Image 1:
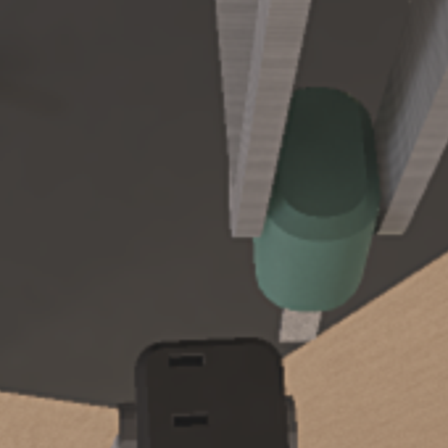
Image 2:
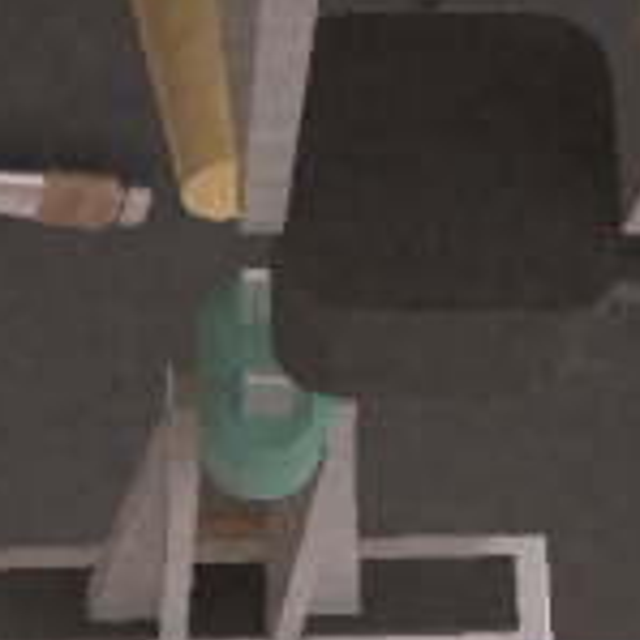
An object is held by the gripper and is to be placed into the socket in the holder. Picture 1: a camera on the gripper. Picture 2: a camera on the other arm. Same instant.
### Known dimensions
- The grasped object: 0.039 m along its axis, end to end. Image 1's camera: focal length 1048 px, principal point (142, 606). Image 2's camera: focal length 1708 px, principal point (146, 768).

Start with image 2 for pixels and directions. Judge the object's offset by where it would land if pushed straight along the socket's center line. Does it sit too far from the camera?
Yes.

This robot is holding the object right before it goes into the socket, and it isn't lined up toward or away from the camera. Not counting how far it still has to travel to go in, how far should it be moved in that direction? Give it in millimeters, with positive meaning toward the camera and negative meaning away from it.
+1.0 mm

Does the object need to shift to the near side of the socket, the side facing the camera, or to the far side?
near

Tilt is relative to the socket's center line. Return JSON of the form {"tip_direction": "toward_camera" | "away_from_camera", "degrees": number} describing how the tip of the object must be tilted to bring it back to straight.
{"tip_direction": "away_from_camera", "degrees": 12}

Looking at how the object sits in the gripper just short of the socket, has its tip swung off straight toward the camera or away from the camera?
Its tip has swung 12° toward the camera.

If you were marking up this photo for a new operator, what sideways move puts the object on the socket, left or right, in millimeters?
Right, 18.8 mm
